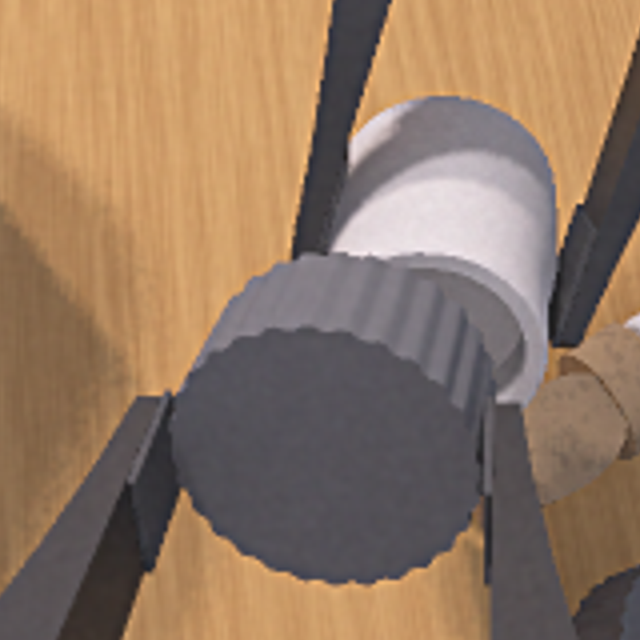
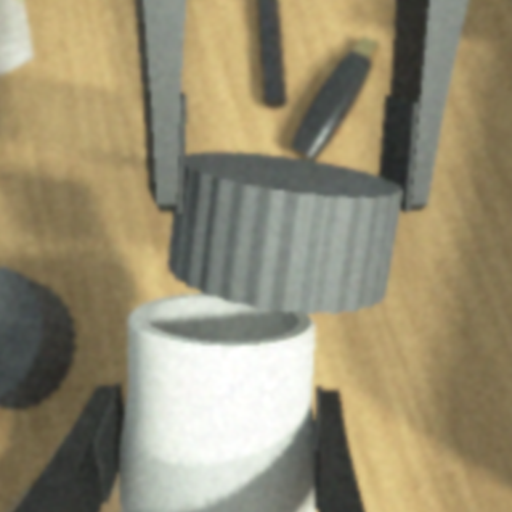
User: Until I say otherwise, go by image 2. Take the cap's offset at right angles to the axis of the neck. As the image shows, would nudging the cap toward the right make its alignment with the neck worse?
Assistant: Yes
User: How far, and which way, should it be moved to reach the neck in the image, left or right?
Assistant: 8.0 mm left
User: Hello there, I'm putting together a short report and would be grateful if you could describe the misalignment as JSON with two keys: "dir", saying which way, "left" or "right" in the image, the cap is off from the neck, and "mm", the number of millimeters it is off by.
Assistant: {"dir": "right", "mm": 8.0}
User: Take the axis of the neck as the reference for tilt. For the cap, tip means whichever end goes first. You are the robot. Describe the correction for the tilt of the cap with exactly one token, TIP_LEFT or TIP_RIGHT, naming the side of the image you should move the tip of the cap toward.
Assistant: TIP_RIGHT
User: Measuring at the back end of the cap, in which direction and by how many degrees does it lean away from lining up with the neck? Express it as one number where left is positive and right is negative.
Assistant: -5°
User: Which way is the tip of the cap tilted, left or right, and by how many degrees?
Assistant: Left, 5 degrees
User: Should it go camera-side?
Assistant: Yes.
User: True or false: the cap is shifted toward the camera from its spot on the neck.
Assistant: False
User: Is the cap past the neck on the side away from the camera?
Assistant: Yes
